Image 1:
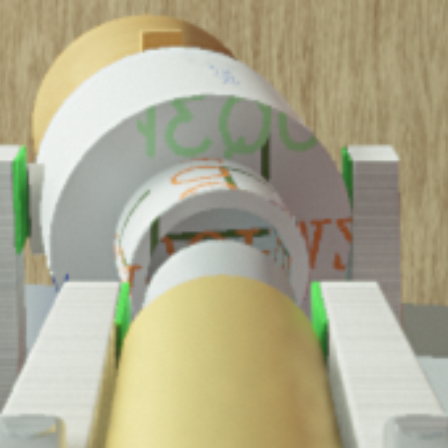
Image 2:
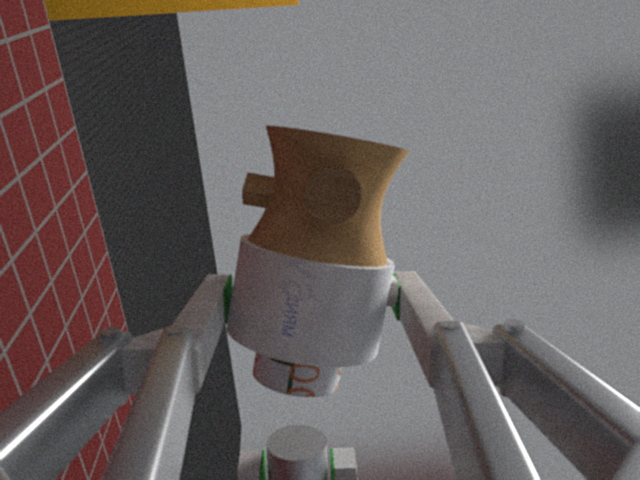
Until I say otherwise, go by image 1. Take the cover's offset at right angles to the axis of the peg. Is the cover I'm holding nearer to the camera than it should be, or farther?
It's farther than it should be.
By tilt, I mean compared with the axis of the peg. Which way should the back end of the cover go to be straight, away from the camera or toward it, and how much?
Away from the camera, 6 degrees.
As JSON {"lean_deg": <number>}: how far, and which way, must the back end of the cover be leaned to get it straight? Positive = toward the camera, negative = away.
{"lean_deg": -6}
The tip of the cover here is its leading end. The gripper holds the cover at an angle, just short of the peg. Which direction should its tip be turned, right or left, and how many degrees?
Left, 10 degrees
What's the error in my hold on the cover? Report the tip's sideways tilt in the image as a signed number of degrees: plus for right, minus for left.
10°
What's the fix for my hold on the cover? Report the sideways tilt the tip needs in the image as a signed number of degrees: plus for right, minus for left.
-10°
